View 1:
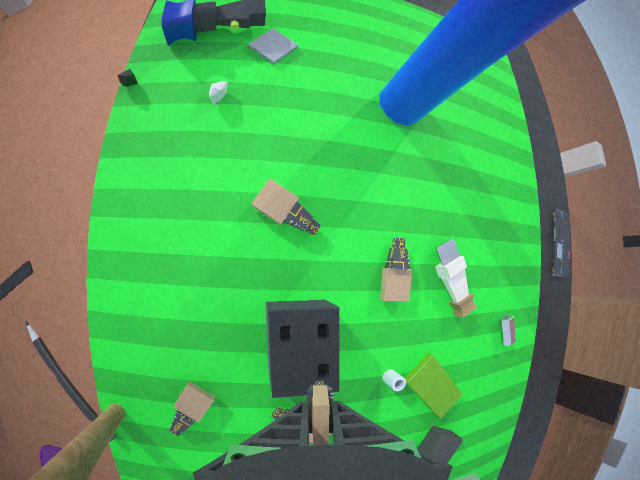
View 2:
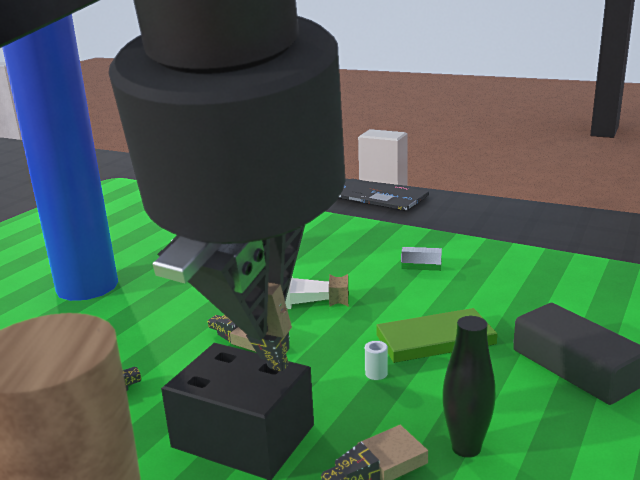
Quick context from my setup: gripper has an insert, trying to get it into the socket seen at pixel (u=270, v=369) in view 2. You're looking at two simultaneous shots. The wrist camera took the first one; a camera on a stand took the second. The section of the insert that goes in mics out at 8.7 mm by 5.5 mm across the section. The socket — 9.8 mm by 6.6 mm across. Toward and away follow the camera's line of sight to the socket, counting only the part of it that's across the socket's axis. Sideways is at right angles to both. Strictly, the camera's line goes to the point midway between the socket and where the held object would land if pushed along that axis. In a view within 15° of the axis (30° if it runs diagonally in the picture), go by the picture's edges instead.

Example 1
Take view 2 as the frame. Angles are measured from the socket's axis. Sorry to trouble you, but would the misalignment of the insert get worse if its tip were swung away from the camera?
Yes
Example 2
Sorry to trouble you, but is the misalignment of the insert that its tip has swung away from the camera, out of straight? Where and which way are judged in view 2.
Yes
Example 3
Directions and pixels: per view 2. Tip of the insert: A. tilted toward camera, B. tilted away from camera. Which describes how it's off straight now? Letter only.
B
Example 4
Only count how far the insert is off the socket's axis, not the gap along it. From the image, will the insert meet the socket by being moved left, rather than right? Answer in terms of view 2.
Yes
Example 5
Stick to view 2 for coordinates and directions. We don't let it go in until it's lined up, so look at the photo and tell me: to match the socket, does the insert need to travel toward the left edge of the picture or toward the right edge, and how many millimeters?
Toward the left edge, 4 mm
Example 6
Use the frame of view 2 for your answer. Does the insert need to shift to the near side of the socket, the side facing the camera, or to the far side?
far
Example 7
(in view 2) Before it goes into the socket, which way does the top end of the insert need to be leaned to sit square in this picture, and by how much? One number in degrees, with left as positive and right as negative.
-9°
